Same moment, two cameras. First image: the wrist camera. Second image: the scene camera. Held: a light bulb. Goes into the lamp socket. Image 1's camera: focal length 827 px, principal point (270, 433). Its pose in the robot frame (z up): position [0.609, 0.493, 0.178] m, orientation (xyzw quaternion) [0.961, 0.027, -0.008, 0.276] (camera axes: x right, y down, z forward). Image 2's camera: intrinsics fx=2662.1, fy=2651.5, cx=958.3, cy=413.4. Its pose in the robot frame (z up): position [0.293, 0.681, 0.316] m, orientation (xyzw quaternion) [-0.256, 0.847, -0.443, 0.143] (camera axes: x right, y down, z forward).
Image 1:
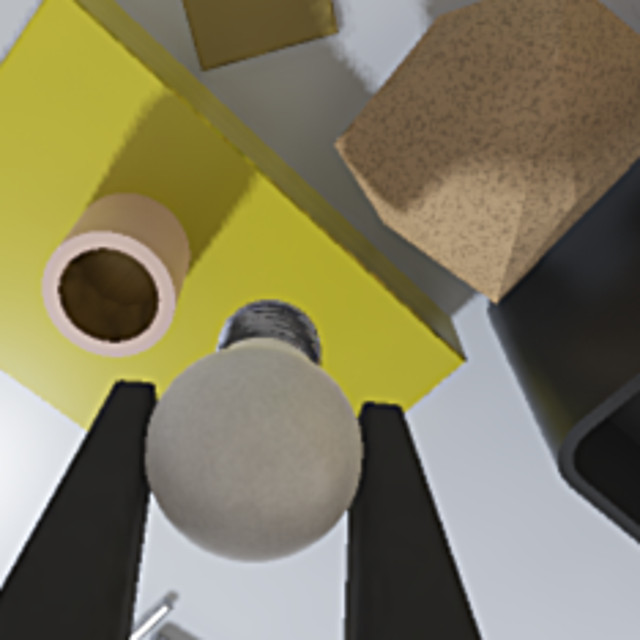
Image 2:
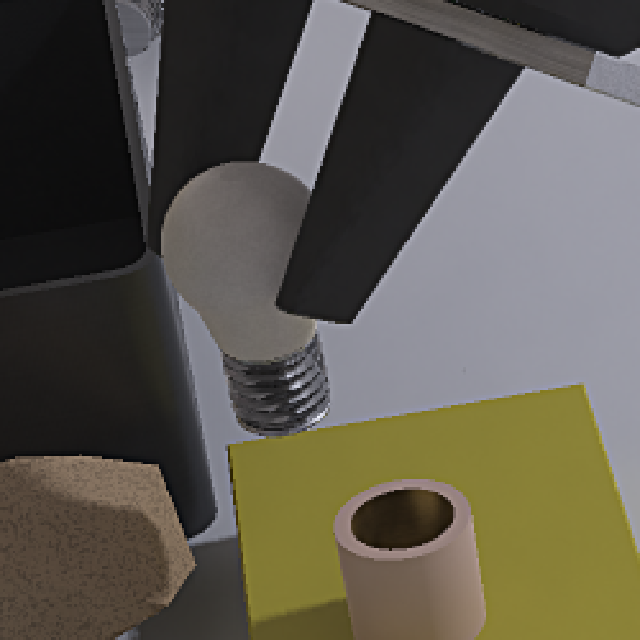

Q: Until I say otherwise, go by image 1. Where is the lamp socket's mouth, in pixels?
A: (108, 296)
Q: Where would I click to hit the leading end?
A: (270, 345)
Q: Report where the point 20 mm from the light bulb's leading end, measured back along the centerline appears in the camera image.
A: (262, 400)
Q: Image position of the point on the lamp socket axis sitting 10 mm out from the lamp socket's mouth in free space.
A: (96, 320)
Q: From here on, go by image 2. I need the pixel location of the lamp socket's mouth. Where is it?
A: (402, 518)
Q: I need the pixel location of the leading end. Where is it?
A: (283, 409)
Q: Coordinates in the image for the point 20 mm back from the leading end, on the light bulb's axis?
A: (263, 316)
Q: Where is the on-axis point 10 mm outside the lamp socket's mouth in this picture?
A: (394, 471)
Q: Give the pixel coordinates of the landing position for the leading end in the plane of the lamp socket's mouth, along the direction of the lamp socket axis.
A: (293, 459)
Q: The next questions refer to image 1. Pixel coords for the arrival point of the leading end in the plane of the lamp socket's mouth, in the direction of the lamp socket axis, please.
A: (272, 318)
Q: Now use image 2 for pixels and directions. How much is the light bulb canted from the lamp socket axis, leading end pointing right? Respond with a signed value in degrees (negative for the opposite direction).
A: 1.0
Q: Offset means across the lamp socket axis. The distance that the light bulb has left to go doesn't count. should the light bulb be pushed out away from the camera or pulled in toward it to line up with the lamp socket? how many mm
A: pulled in toward the camera, 24 mm
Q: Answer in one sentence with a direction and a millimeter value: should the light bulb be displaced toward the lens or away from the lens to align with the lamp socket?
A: It should be displaced 24 mm toward the lens.
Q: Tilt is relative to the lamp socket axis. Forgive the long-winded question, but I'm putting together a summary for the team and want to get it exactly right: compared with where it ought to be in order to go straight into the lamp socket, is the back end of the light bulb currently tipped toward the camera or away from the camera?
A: Toward
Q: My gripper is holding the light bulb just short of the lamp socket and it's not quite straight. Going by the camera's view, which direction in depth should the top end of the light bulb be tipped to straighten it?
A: Away from the camera
